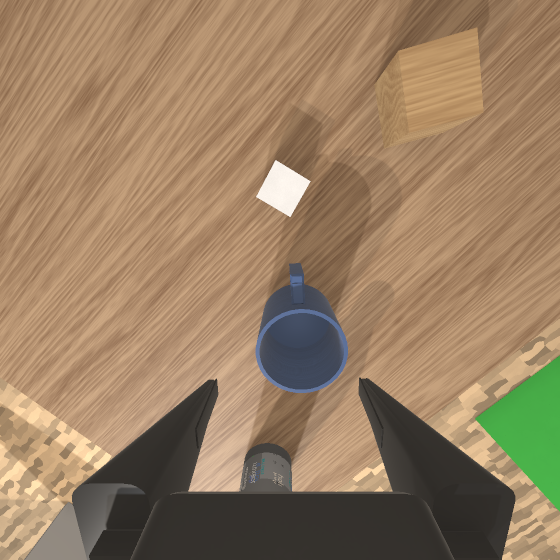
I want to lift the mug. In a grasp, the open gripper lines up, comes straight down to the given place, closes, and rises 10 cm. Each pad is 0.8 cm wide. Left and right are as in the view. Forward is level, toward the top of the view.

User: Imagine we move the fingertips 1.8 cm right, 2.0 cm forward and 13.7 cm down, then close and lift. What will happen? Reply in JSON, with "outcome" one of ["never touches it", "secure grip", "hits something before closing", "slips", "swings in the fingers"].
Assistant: {"outcome": "secure grip"}

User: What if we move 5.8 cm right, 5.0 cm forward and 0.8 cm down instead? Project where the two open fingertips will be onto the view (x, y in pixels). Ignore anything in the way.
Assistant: (350, 274) and (499, 272)

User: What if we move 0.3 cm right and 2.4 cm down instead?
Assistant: (234, 359) and (353, 357)
